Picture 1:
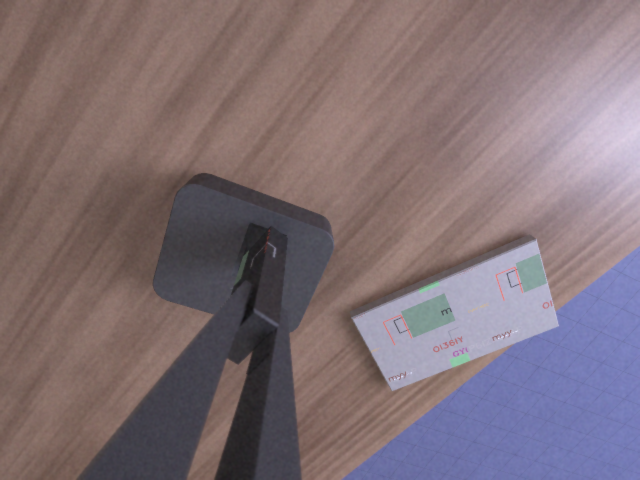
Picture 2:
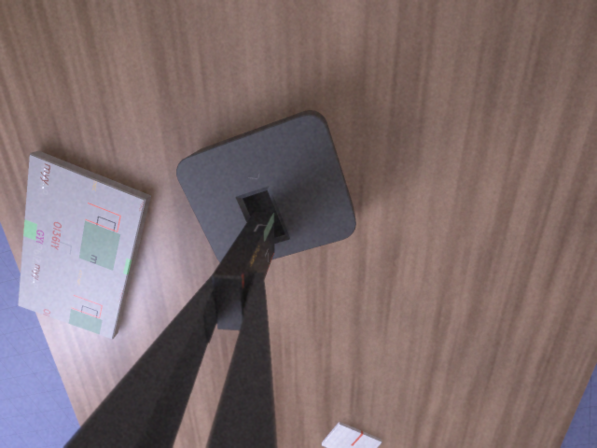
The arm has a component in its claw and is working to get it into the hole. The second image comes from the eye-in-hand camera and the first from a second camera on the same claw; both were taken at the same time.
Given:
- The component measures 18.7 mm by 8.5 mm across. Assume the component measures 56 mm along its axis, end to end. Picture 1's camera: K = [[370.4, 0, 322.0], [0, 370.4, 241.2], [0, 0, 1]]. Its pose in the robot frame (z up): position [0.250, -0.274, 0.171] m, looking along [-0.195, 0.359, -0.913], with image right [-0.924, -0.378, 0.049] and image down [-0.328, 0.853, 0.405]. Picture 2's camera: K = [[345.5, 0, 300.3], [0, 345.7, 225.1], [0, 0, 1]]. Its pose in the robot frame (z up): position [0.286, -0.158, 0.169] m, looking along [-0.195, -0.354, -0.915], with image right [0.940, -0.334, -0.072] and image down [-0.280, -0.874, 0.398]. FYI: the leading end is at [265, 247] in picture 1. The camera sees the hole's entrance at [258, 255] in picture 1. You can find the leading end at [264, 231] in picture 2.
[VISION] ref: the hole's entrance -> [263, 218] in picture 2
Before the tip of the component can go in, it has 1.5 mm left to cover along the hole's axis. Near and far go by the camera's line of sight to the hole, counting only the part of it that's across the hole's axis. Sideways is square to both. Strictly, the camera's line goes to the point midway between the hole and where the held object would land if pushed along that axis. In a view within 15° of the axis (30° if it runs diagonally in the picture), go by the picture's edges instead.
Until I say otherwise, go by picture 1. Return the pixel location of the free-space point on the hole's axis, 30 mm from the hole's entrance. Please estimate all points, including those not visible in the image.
[248, 294]

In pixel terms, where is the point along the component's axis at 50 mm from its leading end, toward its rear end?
[248, 326]

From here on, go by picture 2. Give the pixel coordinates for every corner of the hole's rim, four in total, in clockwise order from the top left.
[241, 199], [266, 191], [284, 236], [260, 243]

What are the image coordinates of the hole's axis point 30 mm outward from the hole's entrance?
[249, 250]

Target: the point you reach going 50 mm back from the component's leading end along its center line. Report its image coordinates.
[233, 294]

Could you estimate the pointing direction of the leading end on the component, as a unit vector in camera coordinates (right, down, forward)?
[0.09, -0.36, 0.93]

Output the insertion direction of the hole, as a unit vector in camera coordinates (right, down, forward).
[0.07, -0.40, 0.91]

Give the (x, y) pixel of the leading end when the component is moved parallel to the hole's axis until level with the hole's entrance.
[265, 230]

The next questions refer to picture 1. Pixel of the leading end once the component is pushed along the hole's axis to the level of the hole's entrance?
[265, 245]

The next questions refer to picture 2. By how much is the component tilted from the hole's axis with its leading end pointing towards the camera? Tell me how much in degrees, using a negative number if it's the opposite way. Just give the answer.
-1

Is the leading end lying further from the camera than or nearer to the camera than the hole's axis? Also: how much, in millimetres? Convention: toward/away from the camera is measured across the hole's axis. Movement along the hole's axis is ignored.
further, 4.9 mm

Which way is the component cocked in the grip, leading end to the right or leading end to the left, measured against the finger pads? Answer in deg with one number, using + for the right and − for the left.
5

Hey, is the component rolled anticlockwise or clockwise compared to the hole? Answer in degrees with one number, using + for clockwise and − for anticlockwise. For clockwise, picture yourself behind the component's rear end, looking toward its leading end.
19

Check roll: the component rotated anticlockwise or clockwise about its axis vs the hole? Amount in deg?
clockwise, 19°

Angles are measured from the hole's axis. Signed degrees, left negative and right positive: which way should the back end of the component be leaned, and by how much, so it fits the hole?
+2°

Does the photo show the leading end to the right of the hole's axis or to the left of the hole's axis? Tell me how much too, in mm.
right, 2.8 mm

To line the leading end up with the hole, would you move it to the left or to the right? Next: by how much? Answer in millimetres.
left, 2.8 mm

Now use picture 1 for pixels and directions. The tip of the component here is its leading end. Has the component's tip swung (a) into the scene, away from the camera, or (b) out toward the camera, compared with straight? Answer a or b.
b

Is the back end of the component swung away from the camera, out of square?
Yes
